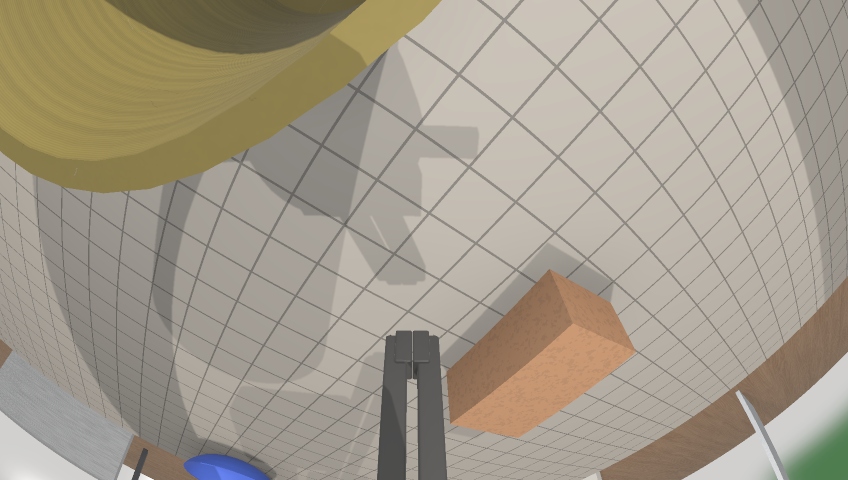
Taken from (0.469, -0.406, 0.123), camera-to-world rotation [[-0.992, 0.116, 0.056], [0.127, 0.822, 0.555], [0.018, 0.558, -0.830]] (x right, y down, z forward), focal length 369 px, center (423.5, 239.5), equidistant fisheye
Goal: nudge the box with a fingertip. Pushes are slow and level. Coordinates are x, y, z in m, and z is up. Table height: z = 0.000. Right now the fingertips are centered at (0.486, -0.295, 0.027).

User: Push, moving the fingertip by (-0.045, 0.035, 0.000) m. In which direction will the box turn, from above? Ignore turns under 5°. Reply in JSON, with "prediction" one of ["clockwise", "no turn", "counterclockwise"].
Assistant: {"prediction": "no turn"}
